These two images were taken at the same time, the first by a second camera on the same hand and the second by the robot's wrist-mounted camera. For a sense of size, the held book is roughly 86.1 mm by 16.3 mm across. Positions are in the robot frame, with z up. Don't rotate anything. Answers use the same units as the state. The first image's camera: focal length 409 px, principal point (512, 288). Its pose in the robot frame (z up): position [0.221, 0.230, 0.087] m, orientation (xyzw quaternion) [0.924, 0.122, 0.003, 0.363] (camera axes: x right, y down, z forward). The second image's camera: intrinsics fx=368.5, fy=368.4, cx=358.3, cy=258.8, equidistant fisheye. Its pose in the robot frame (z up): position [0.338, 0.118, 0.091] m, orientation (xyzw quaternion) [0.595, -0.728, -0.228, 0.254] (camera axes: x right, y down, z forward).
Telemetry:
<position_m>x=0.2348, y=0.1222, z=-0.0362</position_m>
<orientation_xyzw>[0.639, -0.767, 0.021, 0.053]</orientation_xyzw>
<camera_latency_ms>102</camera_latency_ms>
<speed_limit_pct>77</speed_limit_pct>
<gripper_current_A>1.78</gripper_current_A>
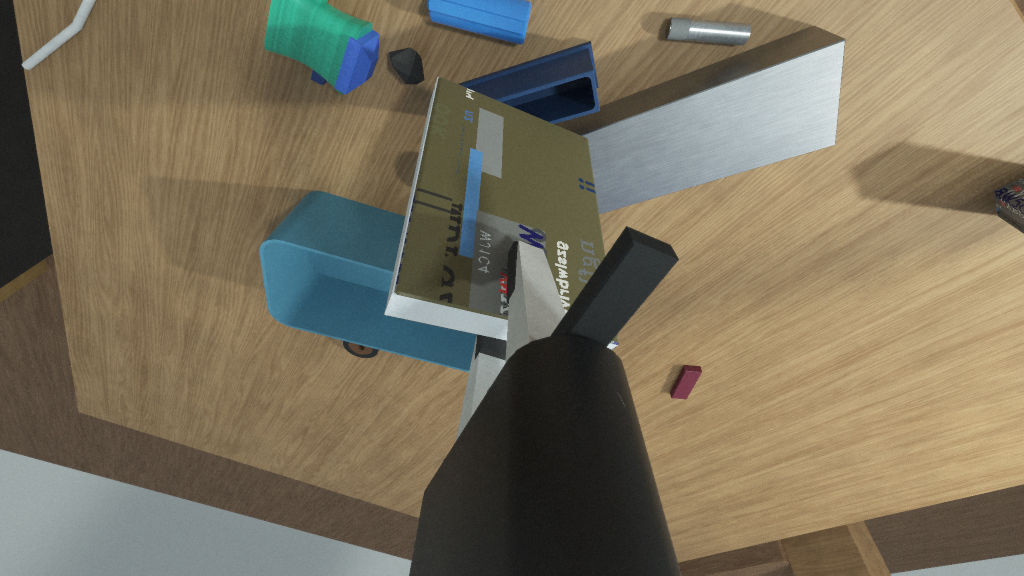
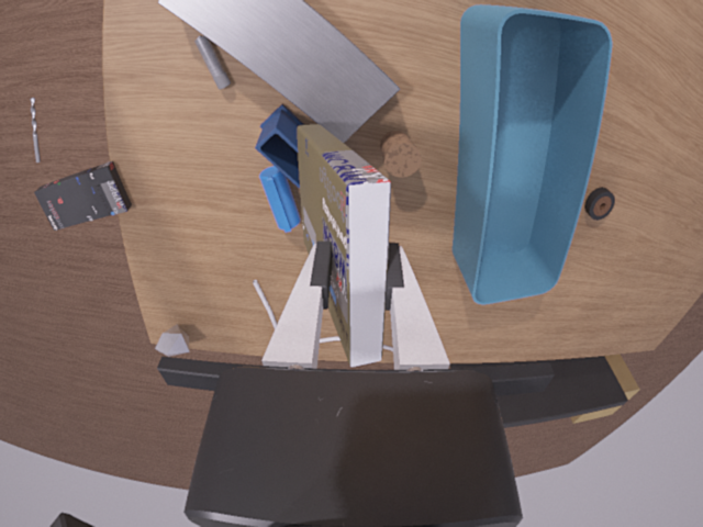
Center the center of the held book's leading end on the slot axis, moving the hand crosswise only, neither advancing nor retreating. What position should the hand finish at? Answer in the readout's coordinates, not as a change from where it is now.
x=0.2347, y=0.1224, z=-0.0362
